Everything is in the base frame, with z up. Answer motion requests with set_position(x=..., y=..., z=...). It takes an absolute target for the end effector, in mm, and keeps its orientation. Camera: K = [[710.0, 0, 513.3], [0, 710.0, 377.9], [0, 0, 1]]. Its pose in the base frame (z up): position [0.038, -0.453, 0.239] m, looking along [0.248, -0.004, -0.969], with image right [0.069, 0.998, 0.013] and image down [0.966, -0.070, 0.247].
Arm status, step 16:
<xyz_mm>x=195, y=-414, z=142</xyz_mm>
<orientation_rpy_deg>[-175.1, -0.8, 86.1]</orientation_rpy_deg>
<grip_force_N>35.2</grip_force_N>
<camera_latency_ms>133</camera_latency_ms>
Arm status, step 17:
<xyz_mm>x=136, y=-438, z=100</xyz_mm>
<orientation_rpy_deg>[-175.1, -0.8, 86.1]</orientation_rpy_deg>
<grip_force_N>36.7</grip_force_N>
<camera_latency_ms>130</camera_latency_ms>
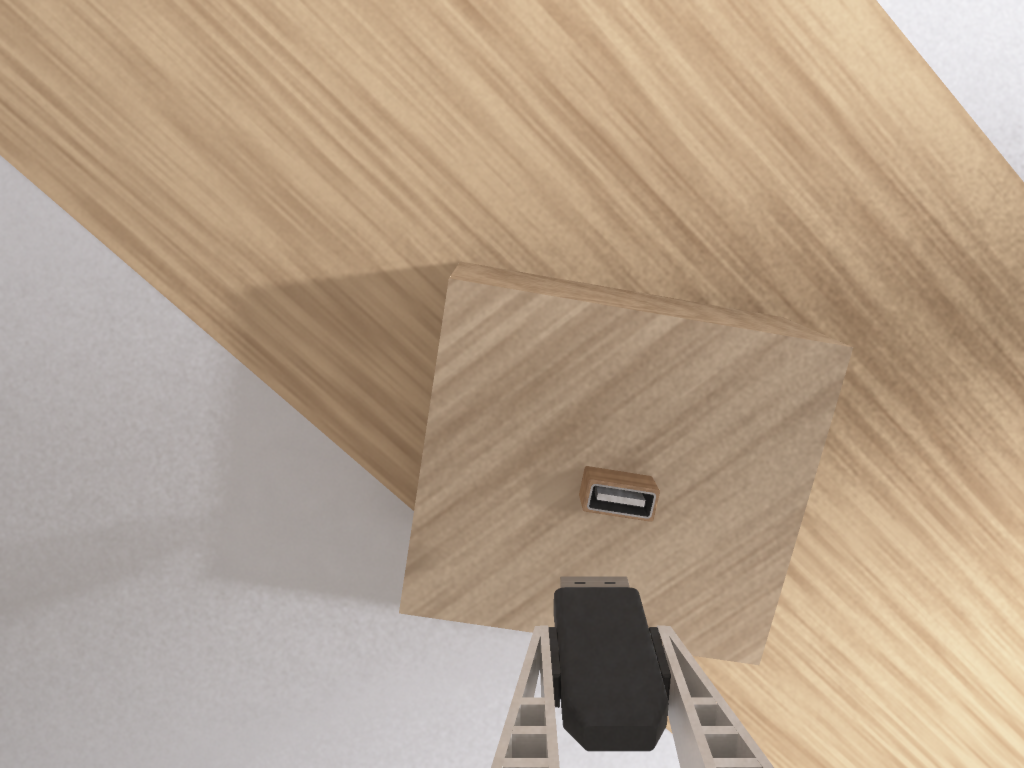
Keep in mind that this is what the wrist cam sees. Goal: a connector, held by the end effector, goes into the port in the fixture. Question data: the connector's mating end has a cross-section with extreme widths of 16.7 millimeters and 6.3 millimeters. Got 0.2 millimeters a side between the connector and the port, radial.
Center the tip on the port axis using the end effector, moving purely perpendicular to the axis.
set_position(x=124, y=-427, z=100)
